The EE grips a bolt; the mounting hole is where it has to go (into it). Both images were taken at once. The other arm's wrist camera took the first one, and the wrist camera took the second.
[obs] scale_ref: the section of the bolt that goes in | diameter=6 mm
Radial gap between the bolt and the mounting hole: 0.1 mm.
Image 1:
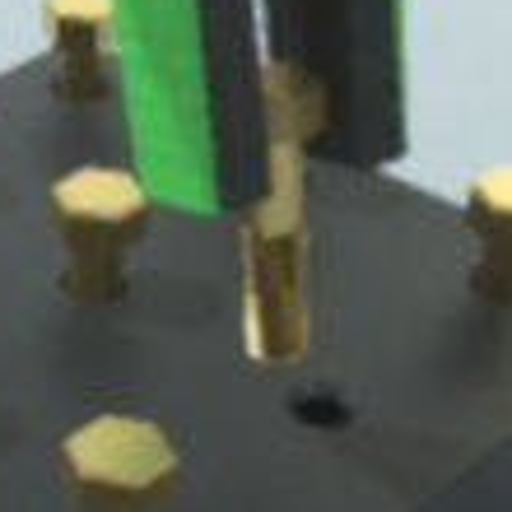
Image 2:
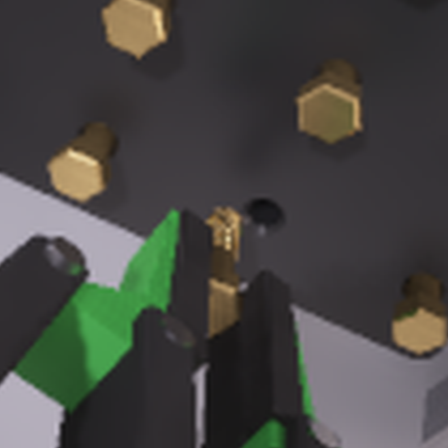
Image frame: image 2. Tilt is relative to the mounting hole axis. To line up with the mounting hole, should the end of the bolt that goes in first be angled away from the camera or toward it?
toward
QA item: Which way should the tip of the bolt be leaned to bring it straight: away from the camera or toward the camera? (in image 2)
The tip should be leaned 11° toward the camera.
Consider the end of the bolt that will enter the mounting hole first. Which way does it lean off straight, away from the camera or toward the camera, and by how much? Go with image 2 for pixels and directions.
Away from the camera, 11°
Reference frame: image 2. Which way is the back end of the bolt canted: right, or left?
It's canted right.
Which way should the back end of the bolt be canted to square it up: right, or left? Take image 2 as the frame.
It should be canted left.
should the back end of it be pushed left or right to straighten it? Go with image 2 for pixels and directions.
left
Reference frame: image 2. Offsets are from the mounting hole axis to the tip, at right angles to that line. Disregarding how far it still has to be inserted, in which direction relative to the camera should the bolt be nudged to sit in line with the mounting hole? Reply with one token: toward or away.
away
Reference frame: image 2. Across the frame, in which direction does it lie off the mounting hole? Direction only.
left
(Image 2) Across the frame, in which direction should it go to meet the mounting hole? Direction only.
right
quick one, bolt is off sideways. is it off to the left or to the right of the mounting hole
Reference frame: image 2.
to the left
